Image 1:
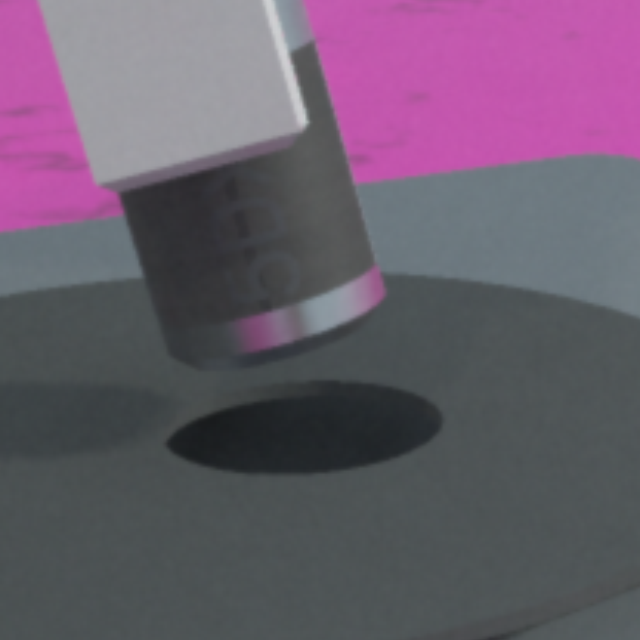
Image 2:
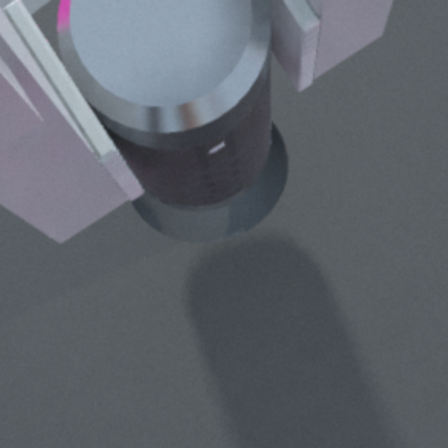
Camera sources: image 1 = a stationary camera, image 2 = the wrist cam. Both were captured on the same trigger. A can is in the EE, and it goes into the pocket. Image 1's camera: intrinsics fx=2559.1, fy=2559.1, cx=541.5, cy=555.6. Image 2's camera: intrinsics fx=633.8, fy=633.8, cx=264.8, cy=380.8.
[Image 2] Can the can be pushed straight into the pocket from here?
Not yet. Swing the can's top 13 degrees farther from the camera, pivoting on its bottom. Then slide it straight in.
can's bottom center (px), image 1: (281, 339)
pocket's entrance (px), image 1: (302, 425)
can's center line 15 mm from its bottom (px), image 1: (241, 202)
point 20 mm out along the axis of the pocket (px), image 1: (291, 244)
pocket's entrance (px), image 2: (205, 166)
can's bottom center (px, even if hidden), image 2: (199, 143)
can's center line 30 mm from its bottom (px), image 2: (170, 48)
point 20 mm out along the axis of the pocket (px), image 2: (185, 93)
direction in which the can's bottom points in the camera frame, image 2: [0.01, 0.00, 1.00]
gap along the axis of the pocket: 9.6 mm
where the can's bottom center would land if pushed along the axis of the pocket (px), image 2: (208, 174)
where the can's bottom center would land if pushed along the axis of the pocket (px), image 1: (287, 424)
